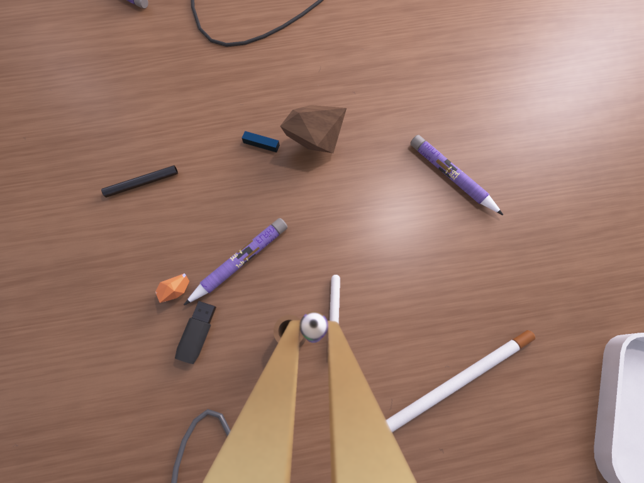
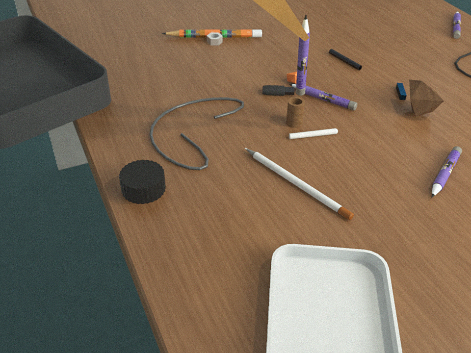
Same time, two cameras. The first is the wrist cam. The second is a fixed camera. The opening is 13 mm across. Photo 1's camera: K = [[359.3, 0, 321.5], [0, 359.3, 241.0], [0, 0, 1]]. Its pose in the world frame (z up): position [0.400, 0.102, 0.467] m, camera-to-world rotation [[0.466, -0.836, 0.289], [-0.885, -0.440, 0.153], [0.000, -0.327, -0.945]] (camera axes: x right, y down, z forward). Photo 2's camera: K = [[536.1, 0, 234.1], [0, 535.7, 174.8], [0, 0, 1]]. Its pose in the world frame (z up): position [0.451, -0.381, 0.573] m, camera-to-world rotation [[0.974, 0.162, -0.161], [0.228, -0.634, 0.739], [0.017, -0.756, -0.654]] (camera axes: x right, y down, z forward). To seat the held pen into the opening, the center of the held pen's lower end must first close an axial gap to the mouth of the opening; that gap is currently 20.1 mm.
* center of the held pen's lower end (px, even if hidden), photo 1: (313, 333)
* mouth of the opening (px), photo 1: (289, 330)
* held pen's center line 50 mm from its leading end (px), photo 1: (313, 328)
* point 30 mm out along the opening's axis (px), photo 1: (284, 325)
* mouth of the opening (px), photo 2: (296, 101)
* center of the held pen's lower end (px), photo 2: (300, 93)
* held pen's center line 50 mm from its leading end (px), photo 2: (303, 51)
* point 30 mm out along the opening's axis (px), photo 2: (299, 77)
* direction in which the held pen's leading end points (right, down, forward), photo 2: [0.02, 0.73, 0.68]
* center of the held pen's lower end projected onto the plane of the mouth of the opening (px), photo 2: (298, 109)
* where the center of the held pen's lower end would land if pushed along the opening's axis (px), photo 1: (314, 336)

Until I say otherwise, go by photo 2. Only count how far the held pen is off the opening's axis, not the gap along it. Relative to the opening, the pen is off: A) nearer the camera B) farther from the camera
A

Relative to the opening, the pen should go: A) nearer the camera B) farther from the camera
B

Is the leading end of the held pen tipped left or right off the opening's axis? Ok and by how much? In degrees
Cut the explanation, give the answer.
right, 2°

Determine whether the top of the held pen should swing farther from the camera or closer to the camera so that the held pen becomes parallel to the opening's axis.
farther

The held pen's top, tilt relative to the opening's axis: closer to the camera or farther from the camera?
closer

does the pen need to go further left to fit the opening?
yes

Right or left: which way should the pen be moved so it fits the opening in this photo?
left
